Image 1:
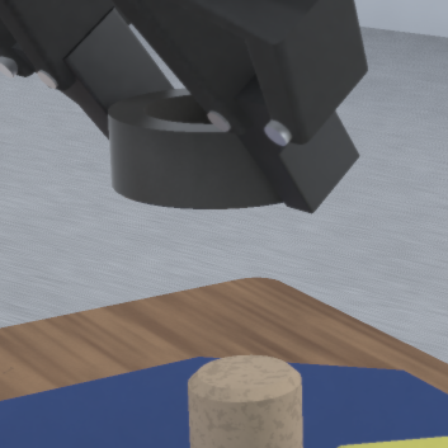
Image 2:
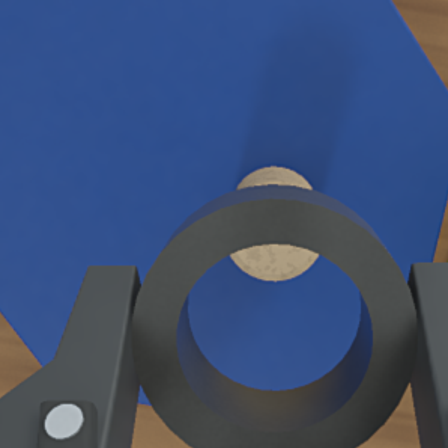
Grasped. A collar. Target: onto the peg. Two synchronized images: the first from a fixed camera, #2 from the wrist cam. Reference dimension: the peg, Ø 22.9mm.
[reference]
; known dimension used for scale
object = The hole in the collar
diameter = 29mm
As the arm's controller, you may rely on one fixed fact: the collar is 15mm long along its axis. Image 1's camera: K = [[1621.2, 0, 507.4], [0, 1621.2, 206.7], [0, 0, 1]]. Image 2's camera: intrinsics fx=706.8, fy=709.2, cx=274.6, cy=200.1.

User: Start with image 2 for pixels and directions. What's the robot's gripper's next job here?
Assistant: Shift the collar 3.9 mm up in the image. Then guide it straight on.
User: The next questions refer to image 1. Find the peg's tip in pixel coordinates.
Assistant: [244, 371]
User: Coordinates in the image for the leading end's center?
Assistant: [222, 180]
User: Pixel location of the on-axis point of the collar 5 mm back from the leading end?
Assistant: [221, 155]
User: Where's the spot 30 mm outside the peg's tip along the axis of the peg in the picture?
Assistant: [240, 229]
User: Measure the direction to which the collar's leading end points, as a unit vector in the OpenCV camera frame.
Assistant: [-0.01, 0.96, 0.27]
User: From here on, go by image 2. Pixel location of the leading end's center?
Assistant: [274, 308]
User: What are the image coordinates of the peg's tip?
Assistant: [274, 233]
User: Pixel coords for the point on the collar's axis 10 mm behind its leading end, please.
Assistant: [274, 329]
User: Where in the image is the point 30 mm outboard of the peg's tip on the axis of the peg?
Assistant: [274, 269]
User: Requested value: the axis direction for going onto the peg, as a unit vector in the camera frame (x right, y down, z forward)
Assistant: [0.00, -0.17, 0.99]
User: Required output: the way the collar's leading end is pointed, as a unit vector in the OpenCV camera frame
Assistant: [0.00, -0.17, 0.99]
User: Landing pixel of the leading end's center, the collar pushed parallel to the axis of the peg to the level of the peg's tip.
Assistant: [274, 250]
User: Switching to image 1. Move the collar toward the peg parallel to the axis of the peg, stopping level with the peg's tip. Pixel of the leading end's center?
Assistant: [229, 376]
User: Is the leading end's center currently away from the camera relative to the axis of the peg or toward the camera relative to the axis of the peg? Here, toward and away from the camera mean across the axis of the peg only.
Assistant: toward
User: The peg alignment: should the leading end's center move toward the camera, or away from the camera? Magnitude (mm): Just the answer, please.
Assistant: away, 2.3 mm
